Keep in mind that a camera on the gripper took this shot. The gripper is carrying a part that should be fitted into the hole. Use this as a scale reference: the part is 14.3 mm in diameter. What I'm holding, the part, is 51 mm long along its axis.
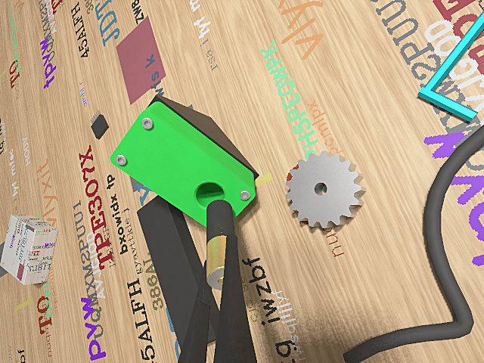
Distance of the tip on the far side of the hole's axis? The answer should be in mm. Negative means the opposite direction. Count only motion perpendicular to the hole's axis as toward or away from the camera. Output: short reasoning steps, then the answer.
Tip at [219, 209], hole at [210, 196]
Gap along the axis ≈ 7.0 mm
Pushed straight in, it lands at [220, 203]
Its miss has a component of 5.6 px to the far side
Scale that way ≈ 1.55 px/mm
Offset = 5.6 / 1.55 = 3.6 mm
So: 3.6
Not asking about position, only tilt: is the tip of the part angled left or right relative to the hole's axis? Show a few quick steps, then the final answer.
Tip at [219, 209]
30 mm back along its center line: [221, 247]
If it were straight, that would be at [215, 241]
The difference has a component of 7.0 px right
At about 2.12 px/mm, that's 7.0 / 2.12 = 3.3 mm
Its tail end leans asin(3.3 / 30) = 6° that way, so its tip points left
So: Left
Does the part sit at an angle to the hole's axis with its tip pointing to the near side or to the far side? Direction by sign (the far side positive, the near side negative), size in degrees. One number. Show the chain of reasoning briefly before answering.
If it were straight, the part would be seen about 30° from end-on
It's seen about 36° from end-on
Its tail end leans 36 - 30 = 6° to the far side, so its tip points to the near side
So: -6
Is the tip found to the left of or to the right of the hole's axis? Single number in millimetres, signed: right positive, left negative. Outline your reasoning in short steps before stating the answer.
Tip at [219, 209], hole at [210, 196]
Gap along the axis ≈ 7.0 mm
Pushed straight in, it lands at [220, 203]
Its miss has a component of 11.0 px right
Scale that way ≈ 1.76 px/mm
Offset = 11.0 / 1.76 = 6.2 mm
So: 6.2
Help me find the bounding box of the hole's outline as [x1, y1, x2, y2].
[195, 183, 224, 209]
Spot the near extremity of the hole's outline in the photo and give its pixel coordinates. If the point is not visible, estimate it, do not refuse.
[211, 183]
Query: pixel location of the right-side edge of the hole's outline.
[224, 198]
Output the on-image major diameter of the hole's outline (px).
29 px
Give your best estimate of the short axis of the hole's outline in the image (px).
26 px
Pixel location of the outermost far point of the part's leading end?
[217, 220]
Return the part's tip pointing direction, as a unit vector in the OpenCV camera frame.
[-0.10, -0.51, 0.85]
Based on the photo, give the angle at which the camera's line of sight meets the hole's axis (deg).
28°
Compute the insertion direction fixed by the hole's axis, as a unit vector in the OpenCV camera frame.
[0.00, -0.41, 0.91]
